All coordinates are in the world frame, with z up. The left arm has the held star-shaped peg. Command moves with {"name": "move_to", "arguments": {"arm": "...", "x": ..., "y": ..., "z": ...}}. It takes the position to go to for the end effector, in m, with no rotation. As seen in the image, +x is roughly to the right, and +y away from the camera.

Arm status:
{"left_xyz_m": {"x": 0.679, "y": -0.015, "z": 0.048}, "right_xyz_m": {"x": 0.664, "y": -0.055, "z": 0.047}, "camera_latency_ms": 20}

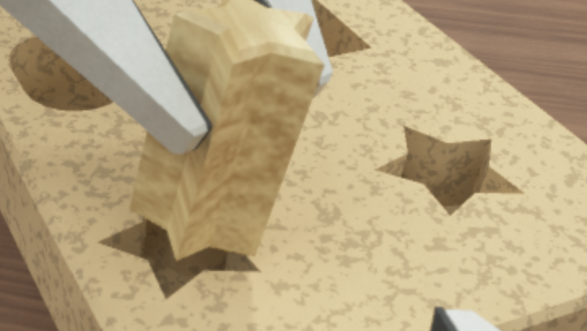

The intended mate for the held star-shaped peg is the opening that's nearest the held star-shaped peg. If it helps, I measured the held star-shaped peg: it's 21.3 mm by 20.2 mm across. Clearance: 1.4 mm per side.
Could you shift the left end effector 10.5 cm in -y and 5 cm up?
{"name": "move_to", "arguments": {"arm": "left", "x": 0.679, "y": -0.120, "z": 0.098}}
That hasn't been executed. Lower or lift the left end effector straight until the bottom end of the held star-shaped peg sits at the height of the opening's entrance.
{"name": "move_to", "arguments": {"arm": "left", "x": 0.679, "y": -0.015, "z": 0.046}}
